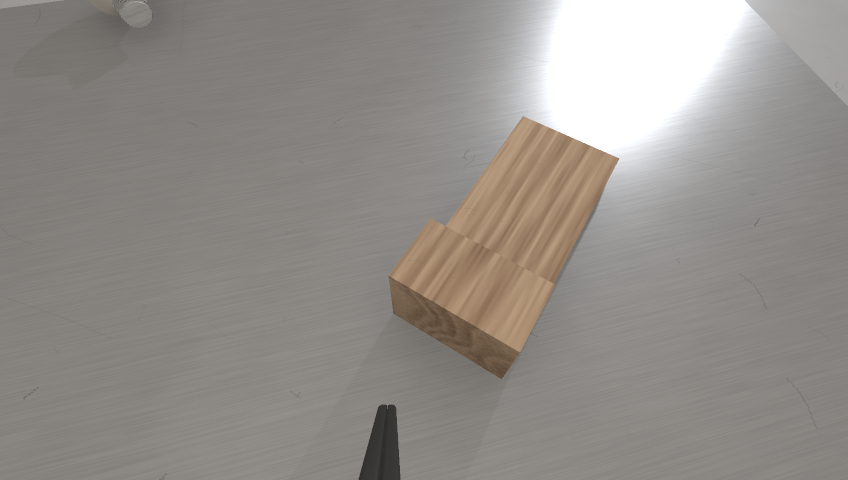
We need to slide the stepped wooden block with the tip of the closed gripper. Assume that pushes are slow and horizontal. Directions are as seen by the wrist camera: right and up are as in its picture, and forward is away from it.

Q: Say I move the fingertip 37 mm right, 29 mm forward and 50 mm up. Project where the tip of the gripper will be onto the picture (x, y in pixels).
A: (487, 257)

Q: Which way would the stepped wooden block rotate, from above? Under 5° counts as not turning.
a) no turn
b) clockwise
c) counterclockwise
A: a

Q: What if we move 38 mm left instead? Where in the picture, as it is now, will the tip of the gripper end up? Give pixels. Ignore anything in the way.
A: (271, 412)
